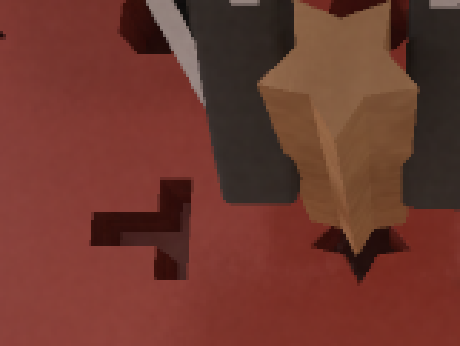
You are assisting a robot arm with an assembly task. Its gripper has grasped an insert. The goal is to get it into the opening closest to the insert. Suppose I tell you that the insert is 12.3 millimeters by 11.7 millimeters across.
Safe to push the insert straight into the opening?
Yes. It's lined up and straight, so slide it straight in.
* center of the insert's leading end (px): (358, 206)
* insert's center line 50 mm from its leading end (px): (339, 70)
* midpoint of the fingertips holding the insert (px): (352, 165)
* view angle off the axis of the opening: 11.3 degrees
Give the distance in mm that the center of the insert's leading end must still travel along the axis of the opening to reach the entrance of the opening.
Hard to tell when looking along the axis: roughly 12 to 27 mm. A side view would help.
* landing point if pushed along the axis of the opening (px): (361, 231)
